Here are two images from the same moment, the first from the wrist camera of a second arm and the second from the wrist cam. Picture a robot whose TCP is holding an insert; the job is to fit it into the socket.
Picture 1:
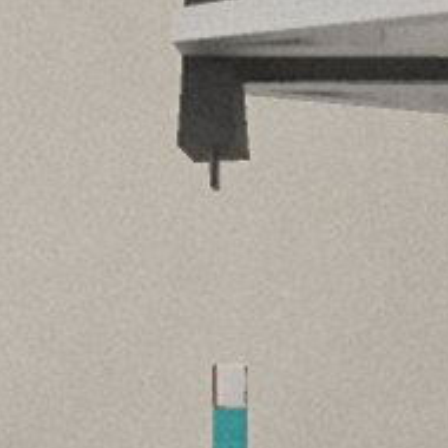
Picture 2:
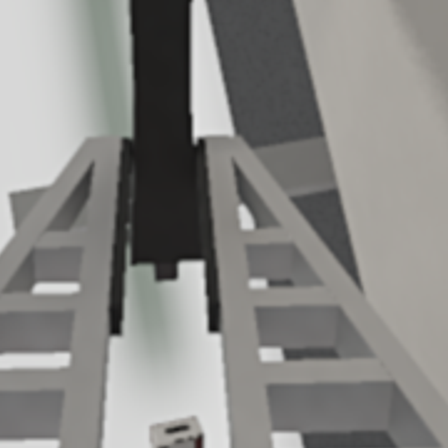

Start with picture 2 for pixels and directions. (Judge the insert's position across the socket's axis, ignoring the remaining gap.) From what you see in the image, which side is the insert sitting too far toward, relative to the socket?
The left

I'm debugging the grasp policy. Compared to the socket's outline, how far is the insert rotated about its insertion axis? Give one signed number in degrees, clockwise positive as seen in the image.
12°

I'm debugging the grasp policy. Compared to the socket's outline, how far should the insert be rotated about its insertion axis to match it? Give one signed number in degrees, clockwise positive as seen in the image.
-12°

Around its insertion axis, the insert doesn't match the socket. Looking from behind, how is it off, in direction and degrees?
Clockwise by 12°

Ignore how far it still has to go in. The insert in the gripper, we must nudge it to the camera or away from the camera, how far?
To the camera, 2 mm.

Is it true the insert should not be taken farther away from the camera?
Yes

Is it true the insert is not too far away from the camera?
No
